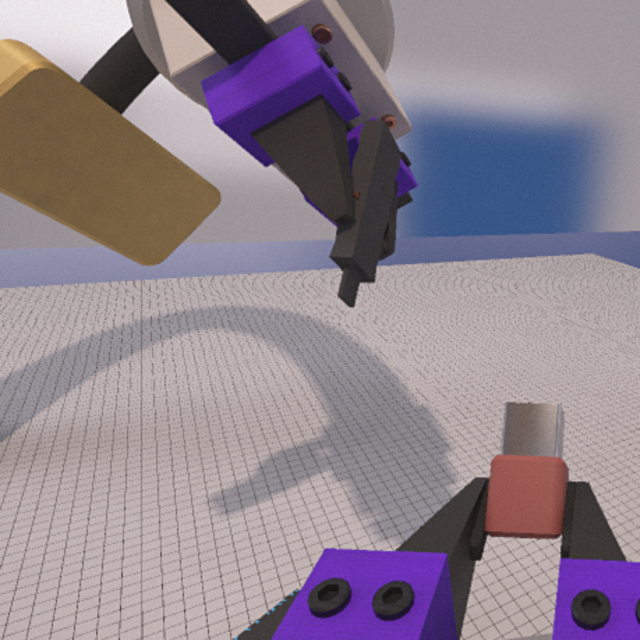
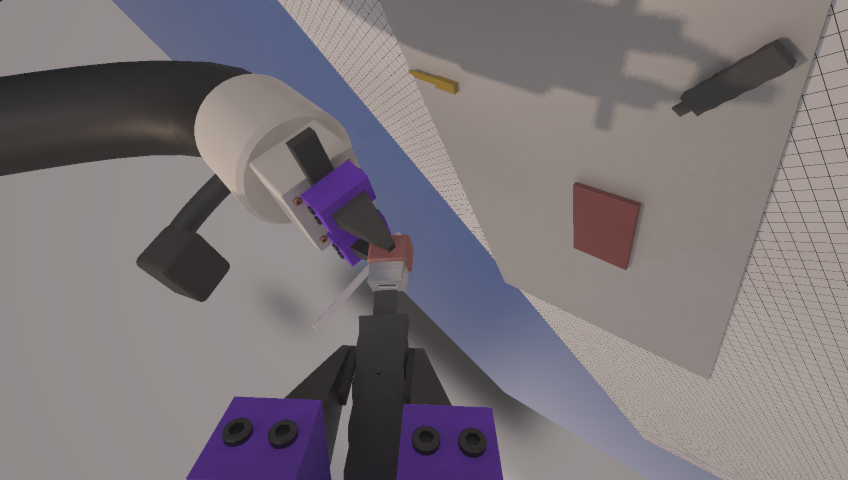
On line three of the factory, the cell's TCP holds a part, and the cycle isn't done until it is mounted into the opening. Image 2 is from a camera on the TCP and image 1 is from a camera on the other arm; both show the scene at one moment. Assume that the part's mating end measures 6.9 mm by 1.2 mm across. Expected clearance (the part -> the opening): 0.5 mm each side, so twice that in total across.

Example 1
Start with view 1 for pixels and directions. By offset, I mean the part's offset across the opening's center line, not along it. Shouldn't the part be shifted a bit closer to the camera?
Yes
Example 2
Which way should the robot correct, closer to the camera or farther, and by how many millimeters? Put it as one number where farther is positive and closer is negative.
-30.3 mm
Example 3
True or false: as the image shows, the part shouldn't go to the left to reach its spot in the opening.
True
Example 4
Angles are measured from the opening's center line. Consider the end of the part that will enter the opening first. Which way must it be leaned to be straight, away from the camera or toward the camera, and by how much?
Away from the camera, 3.2°
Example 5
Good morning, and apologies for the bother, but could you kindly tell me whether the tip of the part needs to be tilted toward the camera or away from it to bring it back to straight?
Away
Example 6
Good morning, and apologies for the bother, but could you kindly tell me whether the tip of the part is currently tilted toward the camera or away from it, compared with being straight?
Toward
